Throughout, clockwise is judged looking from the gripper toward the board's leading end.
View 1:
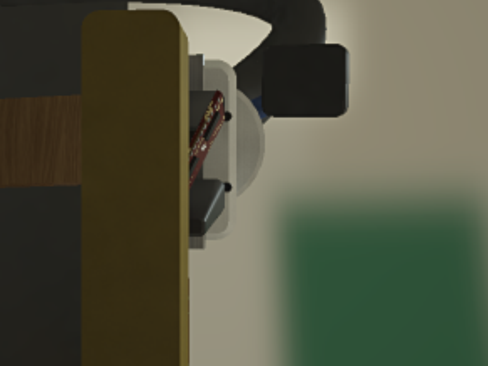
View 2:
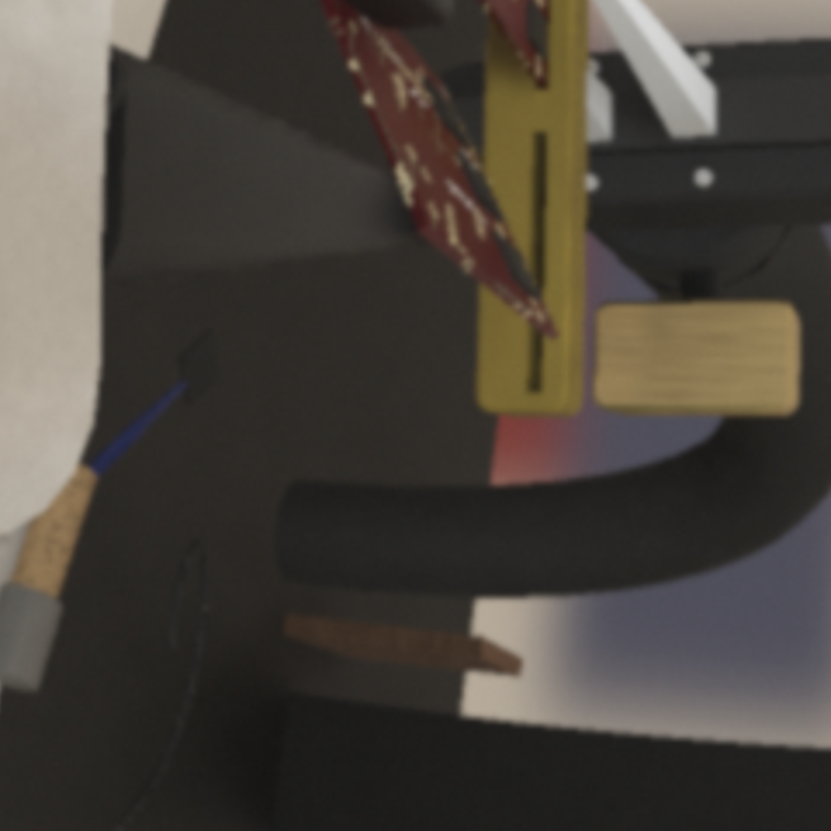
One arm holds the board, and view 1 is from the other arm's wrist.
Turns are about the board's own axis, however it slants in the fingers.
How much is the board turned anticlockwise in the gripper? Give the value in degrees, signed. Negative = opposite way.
27
